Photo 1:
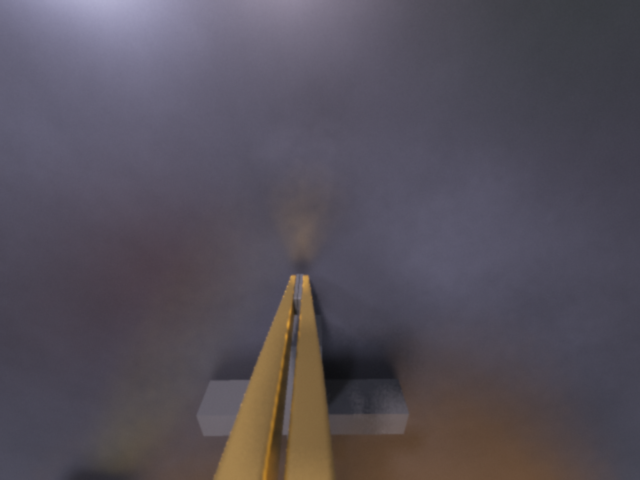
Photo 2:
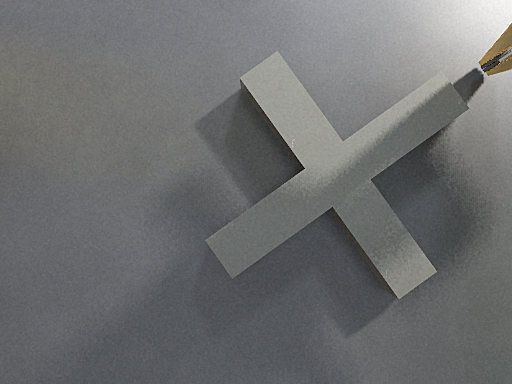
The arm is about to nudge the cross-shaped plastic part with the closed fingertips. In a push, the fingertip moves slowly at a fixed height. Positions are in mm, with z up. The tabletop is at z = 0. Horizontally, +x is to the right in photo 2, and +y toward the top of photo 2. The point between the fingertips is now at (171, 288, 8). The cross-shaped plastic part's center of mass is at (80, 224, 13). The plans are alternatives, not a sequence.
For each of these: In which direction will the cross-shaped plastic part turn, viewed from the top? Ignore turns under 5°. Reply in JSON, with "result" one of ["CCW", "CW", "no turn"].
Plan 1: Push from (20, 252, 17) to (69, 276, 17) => {"result": "CW"}
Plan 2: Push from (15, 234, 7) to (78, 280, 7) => {"result": "CW"}
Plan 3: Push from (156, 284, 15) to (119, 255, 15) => {"result": "no turn"}
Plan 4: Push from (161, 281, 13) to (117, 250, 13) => {"result": "no turn"}
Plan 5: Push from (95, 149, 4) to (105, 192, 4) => {"result": "CCW"}
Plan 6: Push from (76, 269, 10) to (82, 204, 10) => {"result": "no turn"}
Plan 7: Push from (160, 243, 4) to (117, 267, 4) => {"result": "CCW"}
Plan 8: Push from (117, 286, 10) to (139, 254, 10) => {"result": "CW"}
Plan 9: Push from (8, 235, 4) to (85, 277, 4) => {"result": "CW"}
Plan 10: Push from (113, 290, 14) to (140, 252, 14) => {"result": "CW"}
